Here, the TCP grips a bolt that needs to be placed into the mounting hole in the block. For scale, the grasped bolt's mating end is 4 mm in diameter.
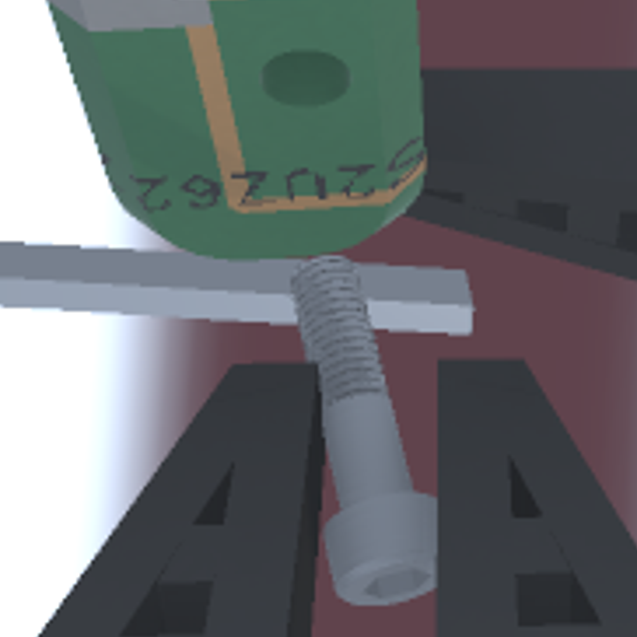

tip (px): [322, 273]
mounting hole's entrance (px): [305, 79]
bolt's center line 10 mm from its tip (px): [359, 428]
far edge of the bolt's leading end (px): [323, 291]
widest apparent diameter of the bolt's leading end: 71 px
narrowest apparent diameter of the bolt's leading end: 37 px
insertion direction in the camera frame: [-0.09, -0.84, 0.53]
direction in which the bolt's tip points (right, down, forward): [-0.26, -0.82, 0.51]
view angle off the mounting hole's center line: 52 deg
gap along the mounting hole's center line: 3.1 mm
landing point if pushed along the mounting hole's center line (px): [321, 227]

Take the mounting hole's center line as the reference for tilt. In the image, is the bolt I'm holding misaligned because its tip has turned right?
No

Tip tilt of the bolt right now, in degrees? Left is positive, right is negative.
+10°

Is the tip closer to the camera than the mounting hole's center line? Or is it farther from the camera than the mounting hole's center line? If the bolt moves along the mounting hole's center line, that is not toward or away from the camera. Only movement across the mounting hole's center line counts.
farther
